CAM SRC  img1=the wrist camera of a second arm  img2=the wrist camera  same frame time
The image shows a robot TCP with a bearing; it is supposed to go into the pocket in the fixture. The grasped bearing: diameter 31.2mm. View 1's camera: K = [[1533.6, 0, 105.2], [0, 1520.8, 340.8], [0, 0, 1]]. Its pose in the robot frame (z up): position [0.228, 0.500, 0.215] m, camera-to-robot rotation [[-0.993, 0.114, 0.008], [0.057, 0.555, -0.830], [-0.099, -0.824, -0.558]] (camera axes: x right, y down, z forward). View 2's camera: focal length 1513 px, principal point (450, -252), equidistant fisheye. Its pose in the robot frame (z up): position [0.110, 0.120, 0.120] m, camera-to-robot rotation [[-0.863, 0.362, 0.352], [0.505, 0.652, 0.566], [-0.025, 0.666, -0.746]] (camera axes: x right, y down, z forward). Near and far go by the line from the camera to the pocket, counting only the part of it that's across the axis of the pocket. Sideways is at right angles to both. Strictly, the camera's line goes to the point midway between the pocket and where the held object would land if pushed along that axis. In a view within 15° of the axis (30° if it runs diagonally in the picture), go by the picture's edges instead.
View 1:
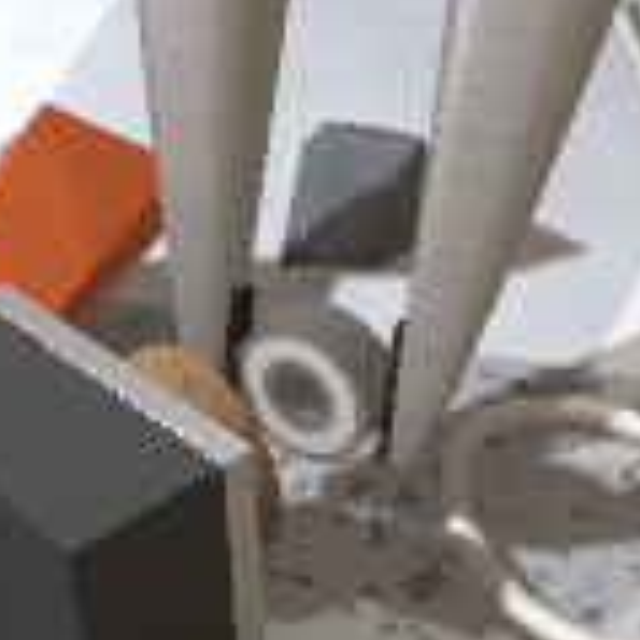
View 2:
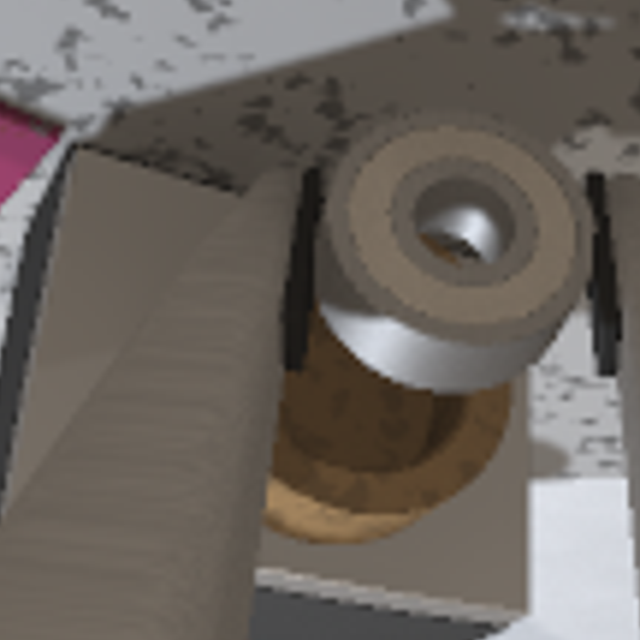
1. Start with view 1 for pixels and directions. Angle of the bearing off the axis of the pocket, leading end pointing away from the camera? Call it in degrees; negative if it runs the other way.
-10

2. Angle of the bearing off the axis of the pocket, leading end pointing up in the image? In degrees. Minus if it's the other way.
-8
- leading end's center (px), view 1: (298, 396)
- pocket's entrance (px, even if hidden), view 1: (202, 450)
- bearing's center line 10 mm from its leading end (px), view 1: (326, 372)
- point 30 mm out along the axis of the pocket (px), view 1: (317, 385)
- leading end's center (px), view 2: (441, 273)
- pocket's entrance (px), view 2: (359, 353)
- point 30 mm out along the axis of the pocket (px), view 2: (460, 256)
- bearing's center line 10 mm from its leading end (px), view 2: (460, 231)
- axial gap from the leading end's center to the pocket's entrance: 25.0 mm
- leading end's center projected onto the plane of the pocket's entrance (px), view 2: (359, 352)
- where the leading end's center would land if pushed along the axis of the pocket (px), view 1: (202, 450)
